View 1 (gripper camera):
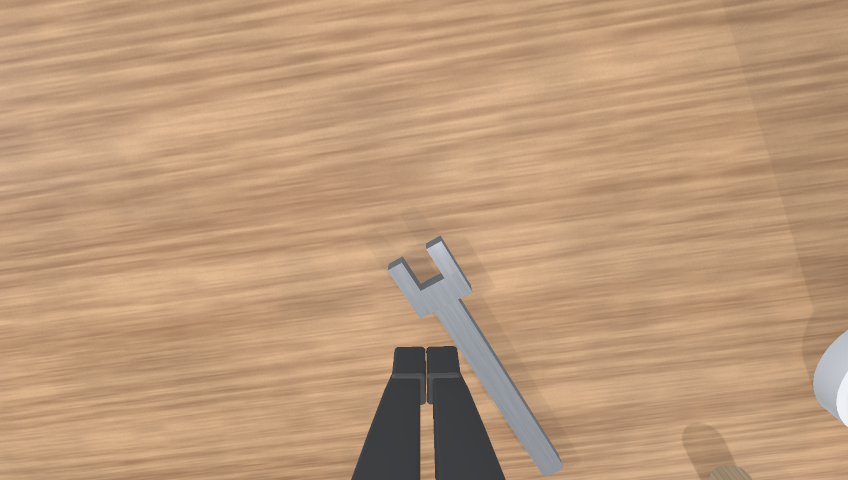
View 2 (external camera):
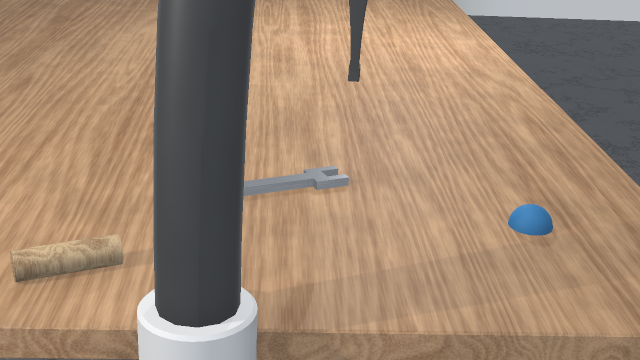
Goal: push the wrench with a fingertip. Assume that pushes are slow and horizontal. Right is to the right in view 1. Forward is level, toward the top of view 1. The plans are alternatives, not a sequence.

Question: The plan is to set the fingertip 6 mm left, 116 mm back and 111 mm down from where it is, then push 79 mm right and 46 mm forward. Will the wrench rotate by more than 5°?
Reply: Yes

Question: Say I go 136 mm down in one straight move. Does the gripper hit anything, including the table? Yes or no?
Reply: Yes

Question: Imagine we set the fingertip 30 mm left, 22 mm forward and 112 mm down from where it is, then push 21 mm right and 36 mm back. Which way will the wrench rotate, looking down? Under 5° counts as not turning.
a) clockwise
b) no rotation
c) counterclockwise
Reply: b

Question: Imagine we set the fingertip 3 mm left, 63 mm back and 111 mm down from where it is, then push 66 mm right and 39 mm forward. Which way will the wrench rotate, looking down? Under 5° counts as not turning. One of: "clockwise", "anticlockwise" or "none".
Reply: clockwise

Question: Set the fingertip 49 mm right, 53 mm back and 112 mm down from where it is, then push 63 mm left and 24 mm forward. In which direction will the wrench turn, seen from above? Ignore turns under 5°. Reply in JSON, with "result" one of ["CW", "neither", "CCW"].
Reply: {"result": "CCW"}

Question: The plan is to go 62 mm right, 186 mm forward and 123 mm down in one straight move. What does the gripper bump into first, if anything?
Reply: The dome

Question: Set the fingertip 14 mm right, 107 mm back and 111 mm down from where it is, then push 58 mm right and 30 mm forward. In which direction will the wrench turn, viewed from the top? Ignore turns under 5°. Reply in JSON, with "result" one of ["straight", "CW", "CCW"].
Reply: {"result": "CCW"}

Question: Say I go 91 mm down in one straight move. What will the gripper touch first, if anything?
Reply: Nothing

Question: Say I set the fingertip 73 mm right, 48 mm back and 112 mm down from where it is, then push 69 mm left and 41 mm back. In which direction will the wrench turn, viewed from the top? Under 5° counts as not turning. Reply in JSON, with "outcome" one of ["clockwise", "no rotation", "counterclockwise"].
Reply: {"outcome": "counterclockwise"}

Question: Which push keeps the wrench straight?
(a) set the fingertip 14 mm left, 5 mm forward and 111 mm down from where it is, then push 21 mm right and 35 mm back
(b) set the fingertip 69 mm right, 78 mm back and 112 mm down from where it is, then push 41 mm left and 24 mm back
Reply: (a)
